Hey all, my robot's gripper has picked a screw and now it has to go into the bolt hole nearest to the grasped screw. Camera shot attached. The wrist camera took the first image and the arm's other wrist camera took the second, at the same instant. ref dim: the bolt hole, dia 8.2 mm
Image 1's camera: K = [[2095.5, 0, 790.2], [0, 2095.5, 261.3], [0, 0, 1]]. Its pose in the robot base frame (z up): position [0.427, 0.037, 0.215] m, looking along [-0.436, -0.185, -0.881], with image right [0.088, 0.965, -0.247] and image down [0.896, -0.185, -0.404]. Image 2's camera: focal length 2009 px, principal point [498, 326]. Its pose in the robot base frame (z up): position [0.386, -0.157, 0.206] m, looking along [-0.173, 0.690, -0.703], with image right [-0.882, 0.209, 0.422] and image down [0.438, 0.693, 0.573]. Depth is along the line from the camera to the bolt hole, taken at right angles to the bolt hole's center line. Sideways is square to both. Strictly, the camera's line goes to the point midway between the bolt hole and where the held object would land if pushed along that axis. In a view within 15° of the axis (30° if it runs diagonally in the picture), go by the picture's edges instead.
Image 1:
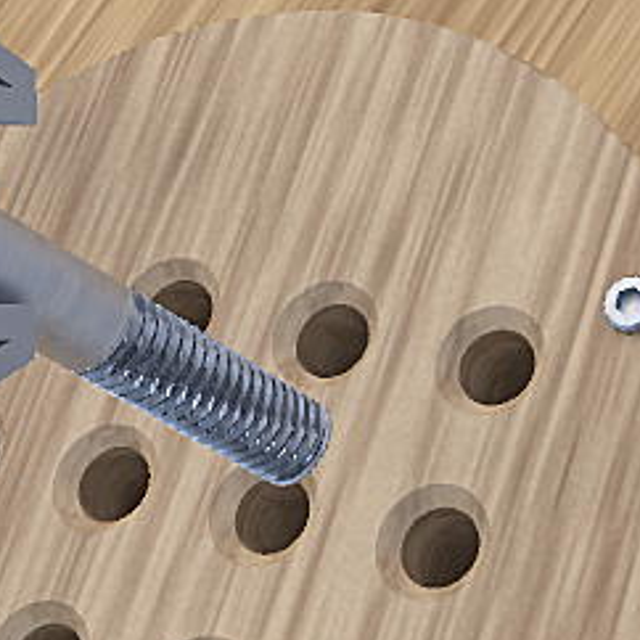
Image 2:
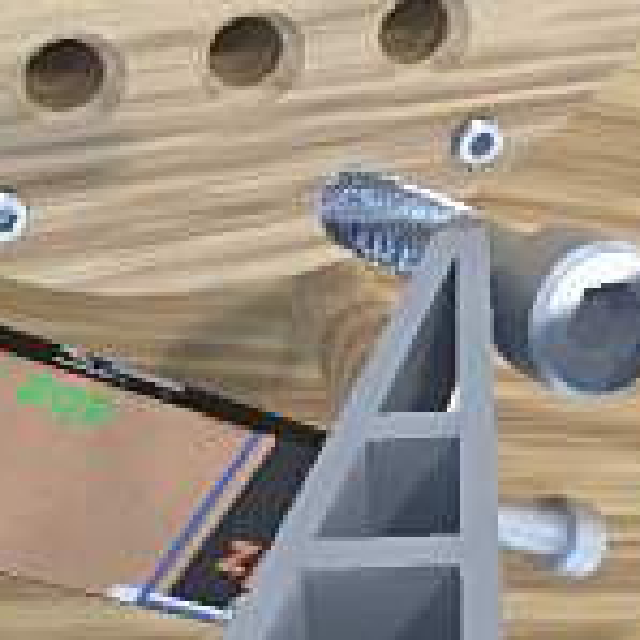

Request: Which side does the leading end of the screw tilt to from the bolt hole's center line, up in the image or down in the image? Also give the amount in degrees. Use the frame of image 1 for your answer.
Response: down, 8°
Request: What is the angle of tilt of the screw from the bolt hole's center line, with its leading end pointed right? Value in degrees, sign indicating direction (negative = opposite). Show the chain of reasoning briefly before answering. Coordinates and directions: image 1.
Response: Leading end at [299, 445]
20 mm back along its center line: [117, 339]
If it were straight, that would be at [180, 359]
The difference has a component of 76.3 px left
At about 11.77 px/mm, that's 76.3 / 11.77 = 6.5 mm
Its tail end leans asin(6.5 / 20) = 19° that way, so its leading end points right
=> 19
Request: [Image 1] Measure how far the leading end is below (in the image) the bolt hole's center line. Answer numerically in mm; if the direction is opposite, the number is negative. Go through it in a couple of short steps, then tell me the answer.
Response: Leading end at [299, 445], bolt hole at [432, 542]
Gap along the axis ≈ 28.2 mm
Pushed straight in, it lands at [432, 541]
Its miss has a component of 0.9 px up in the image
Scale that way ≈ 10.05 px/mm
Offset = 0.9 / 10.05 = 0.1 mm
=> -0.1
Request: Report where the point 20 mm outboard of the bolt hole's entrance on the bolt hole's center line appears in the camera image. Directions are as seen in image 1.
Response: [342, 477]
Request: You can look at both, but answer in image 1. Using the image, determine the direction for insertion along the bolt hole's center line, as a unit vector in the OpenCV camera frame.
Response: [0.25, 0.40, 0.88]
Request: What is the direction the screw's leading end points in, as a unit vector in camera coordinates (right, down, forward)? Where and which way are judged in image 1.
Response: [0.54, 0.47, 0.69]
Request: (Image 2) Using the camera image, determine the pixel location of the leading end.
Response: [354, 206]
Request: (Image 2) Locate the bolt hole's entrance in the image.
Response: [251, 60]
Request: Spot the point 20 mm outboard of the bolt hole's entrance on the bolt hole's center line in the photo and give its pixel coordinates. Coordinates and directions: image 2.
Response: [321, 161]
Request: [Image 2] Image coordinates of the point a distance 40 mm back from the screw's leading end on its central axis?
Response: [576, 309]
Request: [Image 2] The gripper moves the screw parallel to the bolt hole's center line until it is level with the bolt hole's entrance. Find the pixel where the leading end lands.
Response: [252, 60]
